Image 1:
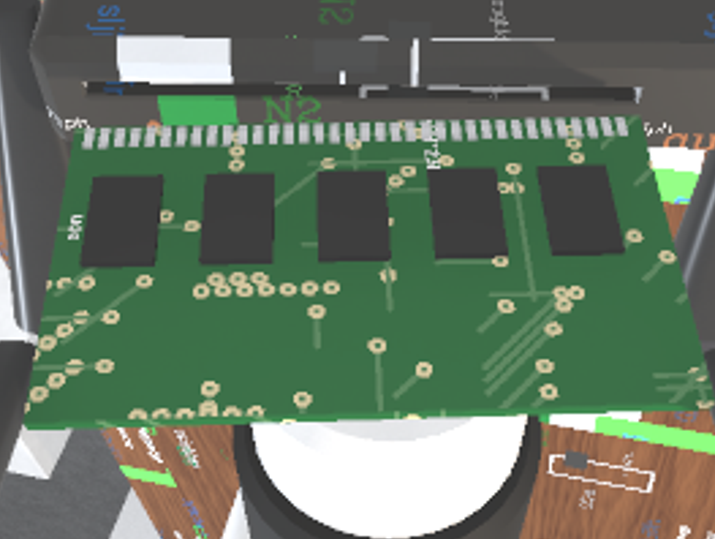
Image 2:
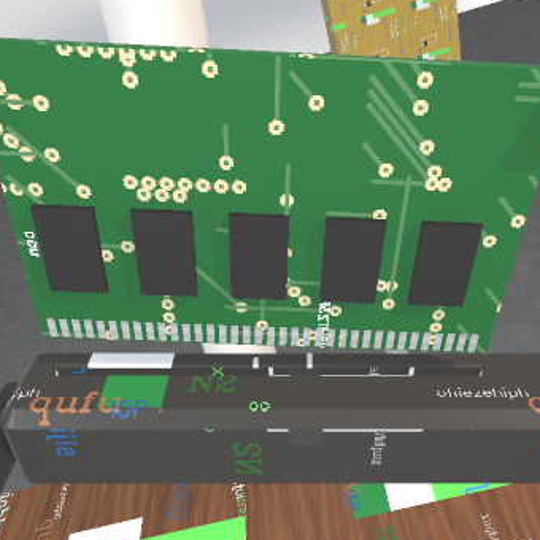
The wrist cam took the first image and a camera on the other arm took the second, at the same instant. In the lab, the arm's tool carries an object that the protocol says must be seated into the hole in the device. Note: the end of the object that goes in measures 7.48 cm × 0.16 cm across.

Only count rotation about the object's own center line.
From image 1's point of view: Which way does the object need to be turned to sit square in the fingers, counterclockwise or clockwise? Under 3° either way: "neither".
neither
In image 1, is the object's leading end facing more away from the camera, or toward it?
Away
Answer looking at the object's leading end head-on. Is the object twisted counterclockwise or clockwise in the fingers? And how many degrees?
0°
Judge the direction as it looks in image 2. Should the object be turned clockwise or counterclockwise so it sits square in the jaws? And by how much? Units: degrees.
0°
